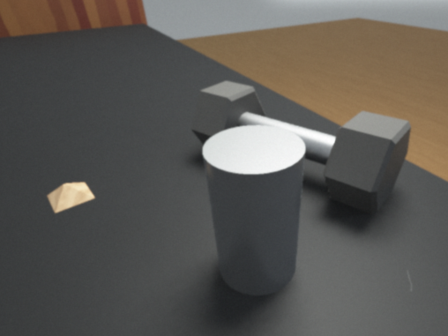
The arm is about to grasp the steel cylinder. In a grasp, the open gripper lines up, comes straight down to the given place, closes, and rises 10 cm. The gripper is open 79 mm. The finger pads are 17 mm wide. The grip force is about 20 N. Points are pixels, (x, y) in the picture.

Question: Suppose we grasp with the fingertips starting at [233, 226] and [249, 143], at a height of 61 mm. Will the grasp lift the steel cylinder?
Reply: Yes.
